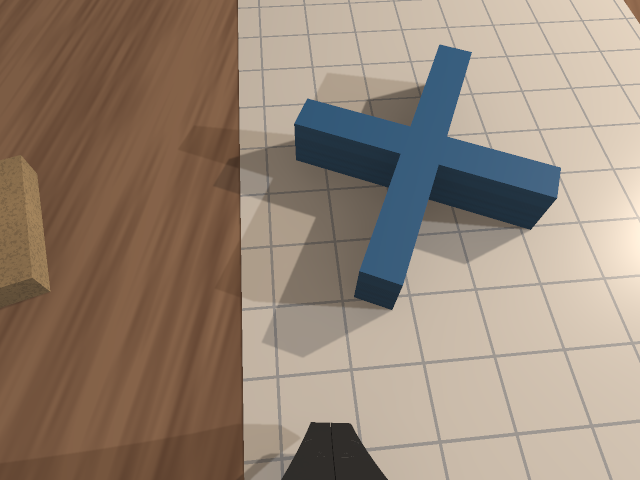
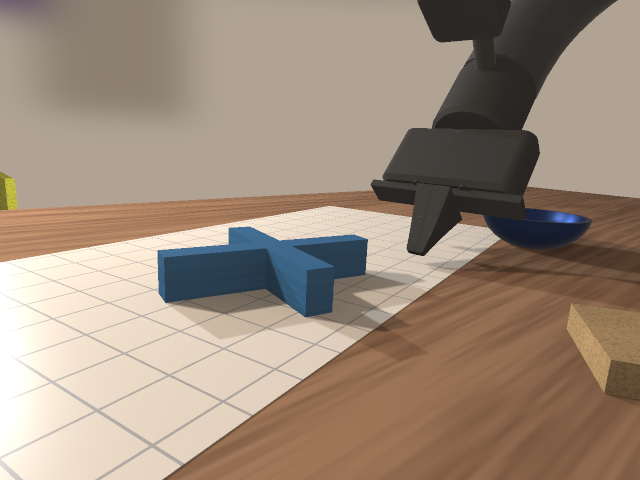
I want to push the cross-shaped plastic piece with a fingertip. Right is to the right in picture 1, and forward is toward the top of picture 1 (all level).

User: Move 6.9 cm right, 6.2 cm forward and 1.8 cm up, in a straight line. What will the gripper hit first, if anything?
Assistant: Nothing

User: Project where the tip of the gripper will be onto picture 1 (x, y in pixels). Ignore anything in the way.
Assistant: (539, 217)

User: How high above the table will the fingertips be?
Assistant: 2.6 cm
